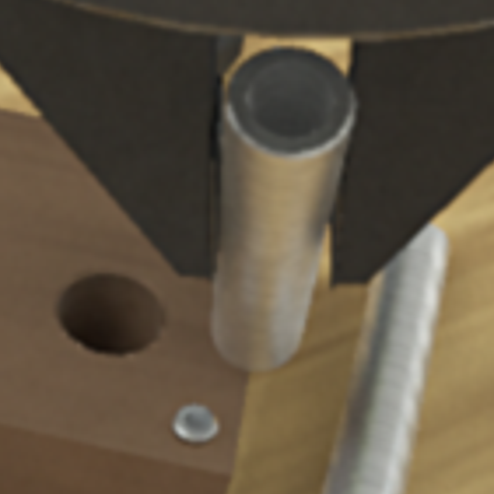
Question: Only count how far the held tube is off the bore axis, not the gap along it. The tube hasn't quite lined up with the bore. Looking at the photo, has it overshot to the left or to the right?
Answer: It has overshot to the right.
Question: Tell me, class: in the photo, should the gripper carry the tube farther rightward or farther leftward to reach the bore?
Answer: It should carry it farther leftward.
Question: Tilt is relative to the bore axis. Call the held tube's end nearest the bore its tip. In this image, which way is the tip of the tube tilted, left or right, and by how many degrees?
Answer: Right, 4.3 degrees
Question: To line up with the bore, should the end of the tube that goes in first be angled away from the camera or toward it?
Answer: toward
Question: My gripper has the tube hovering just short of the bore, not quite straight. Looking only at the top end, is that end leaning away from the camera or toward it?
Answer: Toward the camera.
